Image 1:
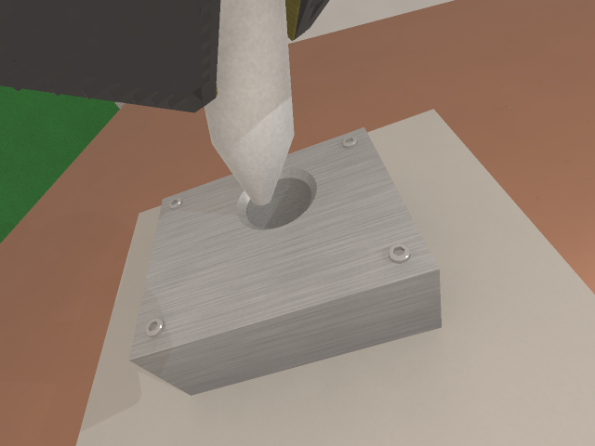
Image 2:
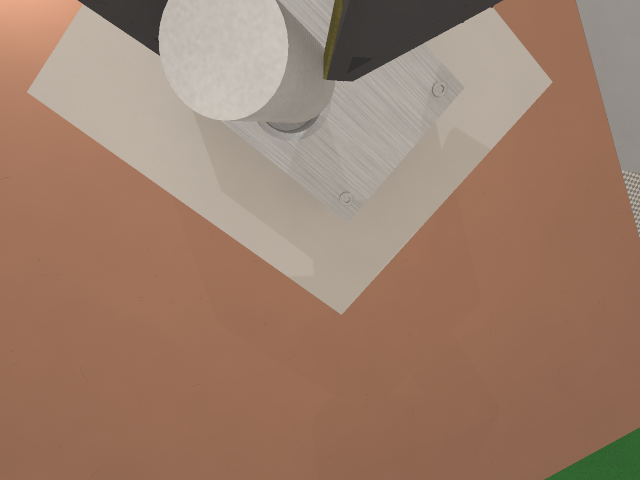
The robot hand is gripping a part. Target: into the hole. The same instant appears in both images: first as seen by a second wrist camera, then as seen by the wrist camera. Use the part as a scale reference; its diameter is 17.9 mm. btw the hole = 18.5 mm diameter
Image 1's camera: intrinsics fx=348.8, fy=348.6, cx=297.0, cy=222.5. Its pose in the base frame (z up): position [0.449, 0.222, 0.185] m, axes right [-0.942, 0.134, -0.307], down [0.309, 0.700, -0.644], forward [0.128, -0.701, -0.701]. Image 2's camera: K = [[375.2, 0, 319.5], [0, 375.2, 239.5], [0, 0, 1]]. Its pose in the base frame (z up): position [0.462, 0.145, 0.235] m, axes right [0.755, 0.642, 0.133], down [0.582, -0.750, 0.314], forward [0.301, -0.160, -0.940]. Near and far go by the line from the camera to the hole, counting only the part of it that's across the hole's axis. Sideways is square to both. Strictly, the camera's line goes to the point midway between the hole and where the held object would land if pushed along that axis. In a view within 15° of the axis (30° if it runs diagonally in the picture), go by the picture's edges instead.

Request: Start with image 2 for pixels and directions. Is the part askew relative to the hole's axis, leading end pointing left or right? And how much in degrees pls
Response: right, 19°
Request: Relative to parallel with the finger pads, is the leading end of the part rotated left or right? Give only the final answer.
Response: right
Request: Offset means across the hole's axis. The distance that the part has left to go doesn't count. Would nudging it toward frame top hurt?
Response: Yes
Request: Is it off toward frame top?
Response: Yes
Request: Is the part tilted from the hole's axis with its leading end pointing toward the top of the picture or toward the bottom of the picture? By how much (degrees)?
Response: down, 2°
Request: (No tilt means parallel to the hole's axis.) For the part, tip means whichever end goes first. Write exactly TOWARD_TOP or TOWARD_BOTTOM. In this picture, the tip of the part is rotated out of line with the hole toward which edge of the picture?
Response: TOWARD_BOTTOM
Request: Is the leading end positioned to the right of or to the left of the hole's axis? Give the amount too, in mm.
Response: right, 5.2 mm
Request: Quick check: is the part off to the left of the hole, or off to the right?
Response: It's off to the right.
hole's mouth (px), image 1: [275, 196]
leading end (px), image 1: [261, 200]
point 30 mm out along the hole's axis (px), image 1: [223, 93]
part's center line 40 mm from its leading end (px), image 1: [235, 7]
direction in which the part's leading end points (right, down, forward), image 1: [0.06, 0.83, 0.56]
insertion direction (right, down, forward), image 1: [0.31, 0.64, 0.70]
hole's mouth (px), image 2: [290, 98]
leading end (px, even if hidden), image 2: [311, 87]
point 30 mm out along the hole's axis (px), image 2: [299, 91]
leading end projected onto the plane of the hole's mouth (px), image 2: [309, 88]
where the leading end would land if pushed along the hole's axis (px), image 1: [268, 213]
